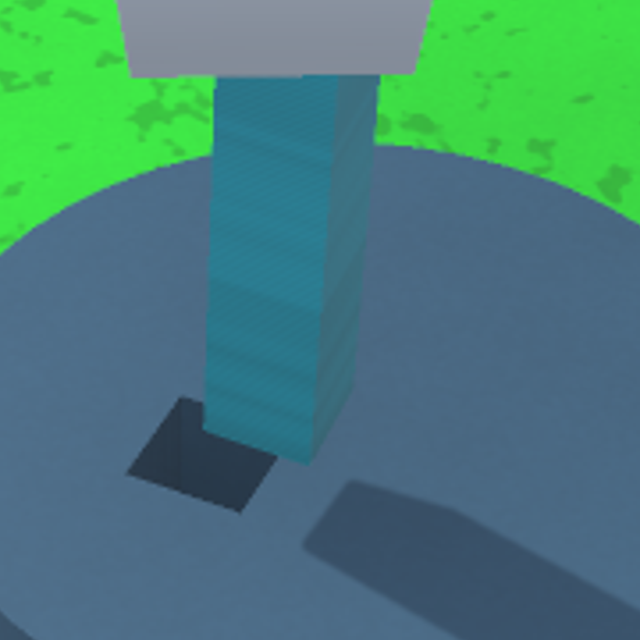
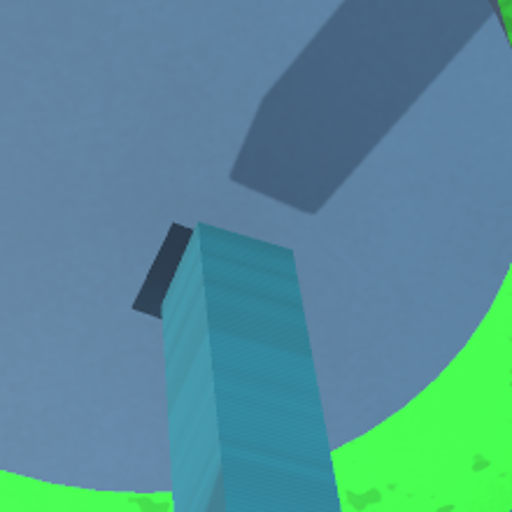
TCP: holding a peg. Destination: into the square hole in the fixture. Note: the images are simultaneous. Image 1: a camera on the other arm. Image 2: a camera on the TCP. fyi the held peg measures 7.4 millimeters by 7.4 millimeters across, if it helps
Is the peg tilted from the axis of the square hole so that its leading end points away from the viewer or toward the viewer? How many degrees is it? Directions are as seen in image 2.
1.2 deg away
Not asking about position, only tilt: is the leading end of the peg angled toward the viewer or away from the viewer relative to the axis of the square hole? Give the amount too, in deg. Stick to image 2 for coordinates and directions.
1.2 deg away
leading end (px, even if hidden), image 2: (226, 273)
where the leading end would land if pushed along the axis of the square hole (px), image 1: (276, 475)
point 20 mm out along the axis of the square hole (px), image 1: (212, 222)
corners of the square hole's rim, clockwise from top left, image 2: (172, 222), (274, 259), (231, 343), (130, 308)
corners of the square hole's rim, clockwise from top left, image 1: (181, 395), (294, 433), (240, 513), (125, 473)
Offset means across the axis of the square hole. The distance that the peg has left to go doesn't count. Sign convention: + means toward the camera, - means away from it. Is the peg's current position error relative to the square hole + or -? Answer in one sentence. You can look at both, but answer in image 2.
The error is +.
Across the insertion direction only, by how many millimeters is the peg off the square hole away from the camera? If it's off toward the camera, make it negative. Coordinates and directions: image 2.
-5 mm
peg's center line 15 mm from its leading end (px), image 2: (240, 392)
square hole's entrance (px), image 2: (202, 284)
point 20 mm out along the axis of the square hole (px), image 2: (194, 446)
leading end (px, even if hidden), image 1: (278, 414)
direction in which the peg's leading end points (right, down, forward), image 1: [-0.01, 0.65, 0.76]
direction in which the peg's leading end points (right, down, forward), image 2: [-0.14, -0.40, 0.91]
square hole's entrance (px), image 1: (210, 453)
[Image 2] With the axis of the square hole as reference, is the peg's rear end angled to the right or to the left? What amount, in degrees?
4.5 deg right
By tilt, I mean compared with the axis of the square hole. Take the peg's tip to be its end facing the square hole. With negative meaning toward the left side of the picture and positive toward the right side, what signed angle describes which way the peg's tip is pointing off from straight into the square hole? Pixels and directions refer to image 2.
-4.5°
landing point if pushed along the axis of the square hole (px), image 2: (227, 234)
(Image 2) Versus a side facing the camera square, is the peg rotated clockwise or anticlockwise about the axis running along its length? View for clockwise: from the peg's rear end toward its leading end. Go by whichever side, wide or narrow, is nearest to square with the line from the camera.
clockwise
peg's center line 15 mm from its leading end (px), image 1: (288, 250)
